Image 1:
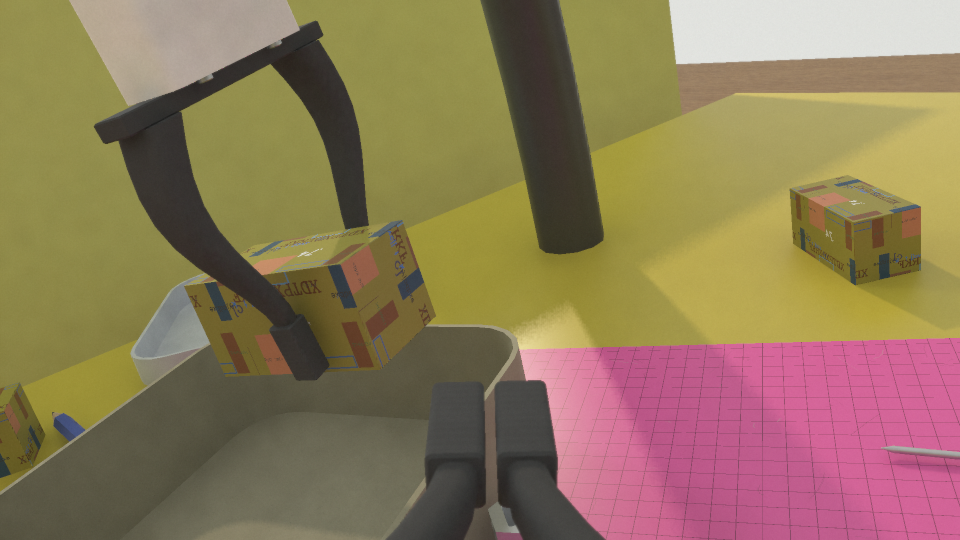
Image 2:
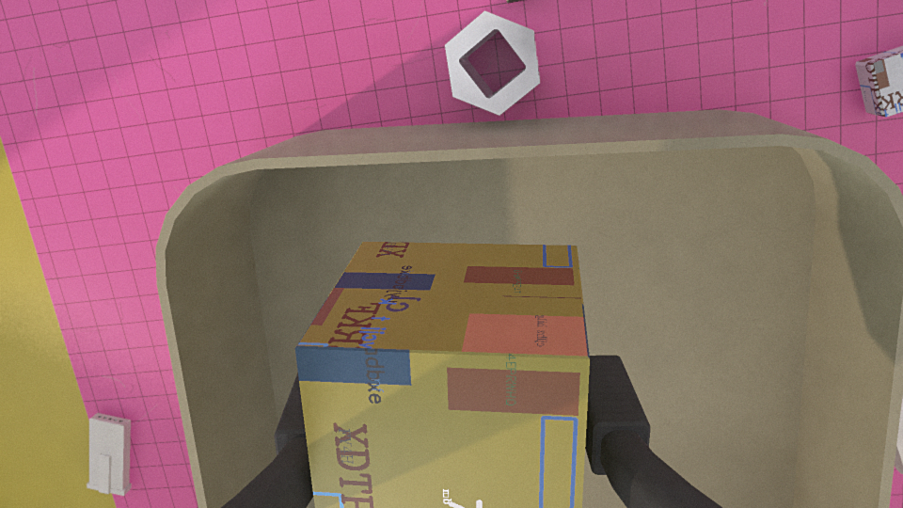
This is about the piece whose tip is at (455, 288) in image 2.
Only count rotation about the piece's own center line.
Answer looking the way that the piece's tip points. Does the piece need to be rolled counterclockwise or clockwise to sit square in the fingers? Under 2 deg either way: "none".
Clockwise
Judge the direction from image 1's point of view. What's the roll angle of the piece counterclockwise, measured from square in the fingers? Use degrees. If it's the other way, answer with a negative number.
-7
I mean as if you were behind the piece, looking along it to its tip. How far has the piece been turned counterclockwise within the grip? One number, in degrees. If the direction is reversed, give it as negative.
+7
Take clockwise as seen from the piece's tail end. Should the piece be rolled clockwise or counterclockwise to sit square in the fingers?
Clockwise
